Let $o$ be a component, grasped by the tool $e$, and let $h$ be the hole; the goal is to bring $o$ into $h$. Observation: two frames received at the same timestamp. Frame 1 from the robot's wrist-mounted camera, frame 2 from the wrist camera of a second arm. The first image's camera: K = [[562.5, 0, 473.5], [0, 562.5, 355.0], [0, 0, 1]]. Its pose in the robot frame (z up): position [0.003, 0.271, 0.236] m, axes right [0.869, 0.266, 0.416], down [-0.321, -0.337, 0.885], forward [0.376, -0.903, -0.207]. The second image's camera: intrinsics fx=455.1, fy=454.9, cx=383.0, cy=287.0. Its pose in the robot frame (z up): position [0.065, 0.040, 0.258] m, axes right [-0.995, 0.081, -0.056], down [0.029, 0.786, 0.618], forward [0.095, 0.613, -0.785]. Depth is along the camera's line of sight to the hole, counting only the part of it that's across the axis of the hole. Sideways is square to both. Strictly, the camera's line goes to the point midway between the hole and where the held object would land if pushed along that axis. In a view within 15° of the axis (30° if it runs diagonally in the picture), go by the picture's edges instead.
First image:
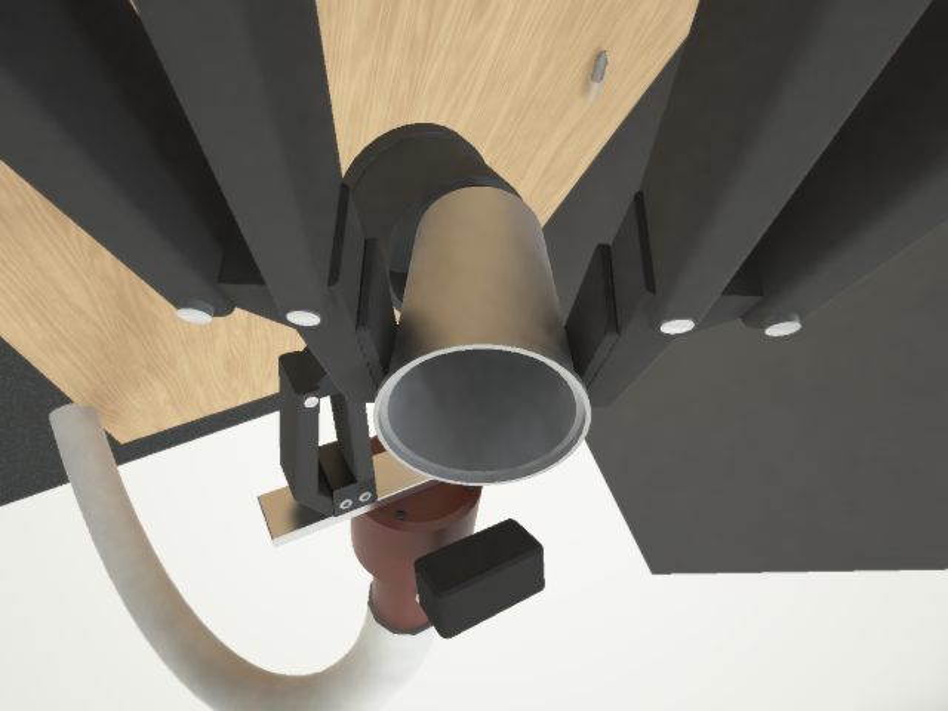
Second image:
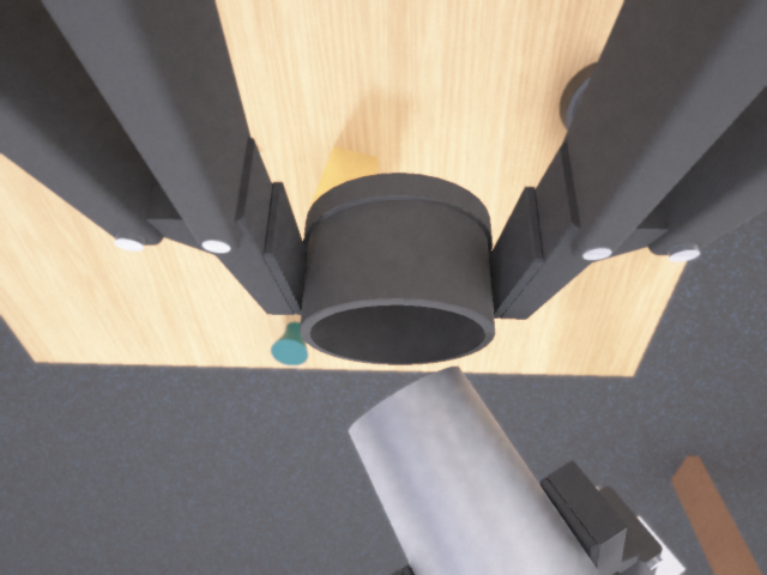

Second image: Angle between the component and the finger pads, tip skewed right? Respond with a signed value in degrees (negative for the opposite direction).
0
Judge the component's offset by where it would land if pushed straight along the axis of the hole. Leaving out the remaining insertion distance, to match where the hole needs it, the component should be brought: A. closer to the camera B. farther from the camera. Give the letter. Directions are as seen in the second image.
A
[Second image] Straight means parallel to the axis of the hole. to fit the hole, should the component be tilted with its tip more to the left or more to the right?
right
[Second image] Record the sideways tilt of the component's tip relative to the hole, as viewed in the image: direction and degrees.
Left, 30°
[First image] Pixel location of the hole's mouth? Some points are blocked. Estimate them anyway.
[459, 255]
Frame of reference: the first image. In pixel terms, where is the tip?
[479, 245]
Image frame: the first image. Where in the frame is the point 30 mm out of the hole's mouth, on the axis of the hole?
[511, 314]
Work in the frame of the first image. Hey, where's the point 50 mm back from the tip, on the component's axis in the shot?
[481, 376]
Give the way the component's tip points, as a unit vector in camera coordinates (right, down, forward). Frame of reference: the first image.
[0.00, -0.69, 0.73]
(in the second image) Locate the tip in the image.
[405, 400]
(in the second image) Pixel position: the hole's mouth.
[397, 339]
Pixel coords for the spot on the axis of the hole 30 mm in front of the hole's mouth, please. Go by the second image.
[396, 459]
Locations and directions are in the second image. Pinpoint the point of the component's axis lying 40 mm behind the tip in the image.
[488, 546]
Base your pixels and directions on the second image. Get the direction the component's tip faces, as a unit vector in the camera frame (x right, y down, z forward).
[-0.48, -0.79, 0.38]
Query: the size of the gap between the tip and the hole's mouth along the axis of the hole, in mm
13.5 mm
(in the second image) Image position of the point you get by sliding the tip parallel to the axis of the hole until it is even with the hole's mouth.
[405, 353]
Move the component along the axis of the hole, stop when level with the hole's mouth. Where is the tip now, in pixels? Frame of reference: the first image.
[455, 221]
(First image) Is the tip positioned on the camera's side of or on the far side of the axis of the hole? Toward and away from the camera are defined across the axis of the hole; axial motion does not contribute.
camera's side
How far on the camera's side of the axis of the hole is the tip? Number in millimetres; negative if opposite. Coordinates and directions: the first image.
10.9
